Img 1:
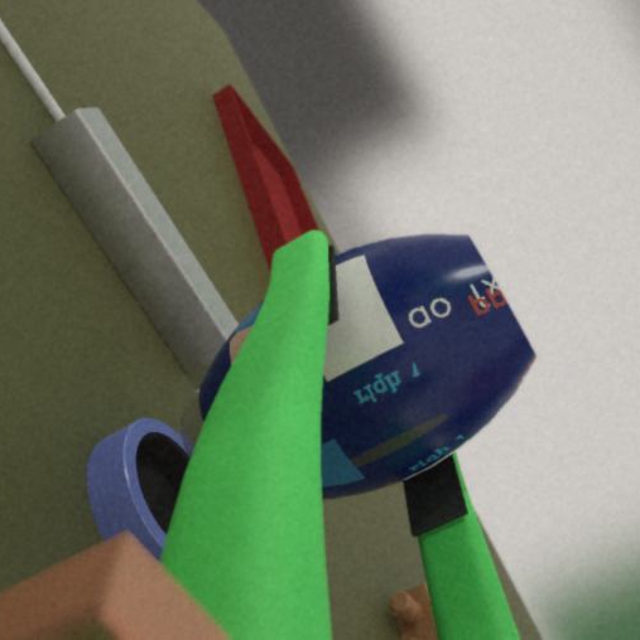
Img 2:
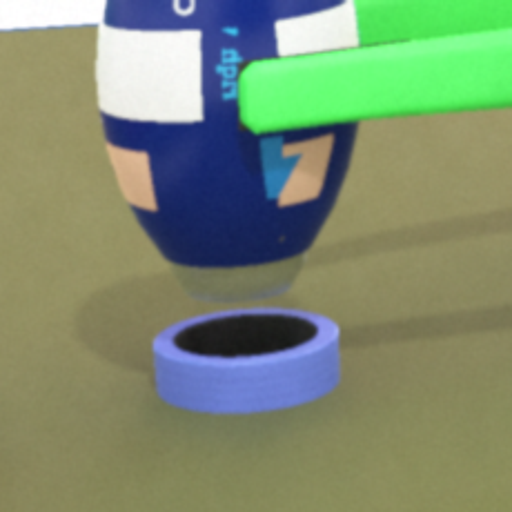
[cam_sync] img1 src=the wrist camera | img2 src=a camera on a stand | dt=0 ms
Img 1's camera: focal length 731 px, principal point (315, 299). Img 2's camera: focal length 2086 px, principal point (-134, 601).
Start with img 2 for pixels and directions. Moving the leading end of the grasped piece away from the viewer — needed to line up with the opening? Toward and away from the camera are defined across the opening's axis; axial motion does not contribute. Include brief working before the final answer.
Img 2: tip at (239, 287), opening at (245, 335)
Img 1: tip at (207, 449), opening at (176, 489)
Let g be the gap along the axis, d the offset away from img 2's camera, and s the offset to the right in img 2
s ≈ -0.7 mm
In img 2 it looks 10.4 mm out along the axis: 0.95 g + 0.3 d = 10.4
In img 1 it looks -5.1 mm across the axis (down is positive): 0.98 d + 0.2 s = -5.1
Solving: g = 12.5 mm, d = -5.1 mm
Answer: Yes
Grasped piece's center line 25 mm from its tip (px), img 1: (292, 405)
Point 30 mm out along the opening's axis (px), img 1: (276, 437)
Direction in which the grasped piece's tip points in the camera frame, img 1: [-0.86, 0.48, 0.20]
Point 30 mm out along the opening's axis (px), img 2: (237, 201)
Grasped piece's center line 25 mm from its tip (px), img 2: (233, 172)
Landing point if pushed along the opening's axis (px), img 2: (242, 342)
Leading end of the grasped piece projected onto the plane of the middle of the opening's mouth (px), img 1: (167, 471)

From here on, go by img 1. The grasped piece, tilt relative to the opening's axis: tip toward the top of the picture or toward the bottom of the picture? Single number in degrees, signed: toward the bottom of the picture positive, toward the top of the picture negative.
0
